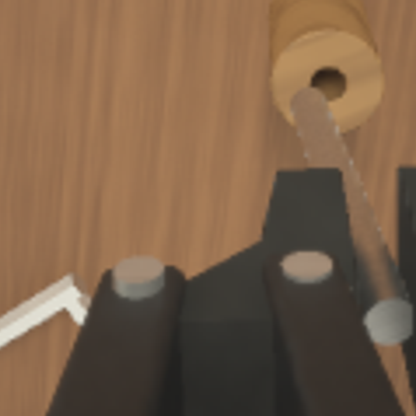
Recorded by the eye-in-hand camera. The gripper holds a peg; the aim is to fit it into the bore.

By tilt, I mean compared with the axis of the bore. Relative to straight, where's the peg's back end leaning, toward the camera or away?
It's leaning away from the camera.
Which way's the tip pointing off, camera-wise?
Toward the camera.
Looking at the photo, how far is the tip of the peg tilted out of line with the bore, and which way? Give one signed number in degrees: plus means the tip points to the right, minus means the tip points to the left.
-6°
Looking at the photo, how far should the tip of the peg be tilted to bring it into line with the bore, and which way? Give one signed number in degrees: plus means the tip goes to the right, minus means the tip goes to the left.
6°
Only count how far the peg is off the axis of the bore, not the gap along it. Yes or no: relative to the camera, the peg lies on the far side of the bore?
No
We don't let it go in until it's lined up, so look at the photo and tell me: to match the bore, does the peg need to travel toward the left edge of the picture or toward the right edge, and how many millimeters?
Toward the right edge, 3.5 mm
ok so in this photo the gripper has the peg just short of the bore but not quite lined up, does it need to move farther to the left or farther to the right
farther to the right
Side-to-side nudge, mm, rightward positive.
3.5 mm
